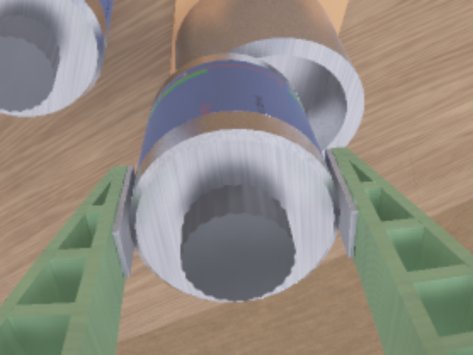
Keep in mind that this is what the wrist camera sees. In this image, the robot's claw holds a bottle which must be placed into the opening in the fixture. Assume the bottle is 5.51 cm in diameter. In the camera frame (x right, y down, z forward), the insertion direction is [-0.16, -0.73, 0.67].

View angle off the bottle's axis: 25°
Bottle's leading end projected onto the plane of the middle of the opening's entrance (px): (224, 112)
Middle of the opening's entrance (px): (273, 118)
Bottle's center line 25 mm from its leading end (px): (229, 158)
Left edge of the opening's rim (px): (198, 134)
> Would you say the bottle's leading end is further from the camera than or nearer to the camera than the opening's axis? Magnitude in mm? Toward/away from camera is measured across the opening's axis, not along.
Nearer, 8.2 mm
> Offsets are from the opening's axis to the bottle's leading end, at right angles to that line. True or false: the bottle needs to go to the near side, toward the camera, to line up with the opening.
False
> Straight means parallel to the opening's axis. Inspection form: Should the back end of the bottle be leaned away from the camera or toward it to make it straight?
The back end should be leaned 16° away from the camera.
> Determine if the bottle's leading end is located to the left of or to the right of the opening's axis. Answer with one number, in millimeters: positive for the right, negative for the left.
-17.3
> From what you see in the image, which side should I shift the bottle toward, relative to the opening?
The right
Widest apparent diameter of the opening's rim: 151 px
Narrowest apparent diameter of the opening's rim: 114 px
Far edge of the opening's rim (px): (281, 169)
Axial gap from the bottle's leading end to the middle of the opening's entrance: 7.2 mm
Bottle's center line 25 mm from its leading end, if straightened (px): (234, 175)
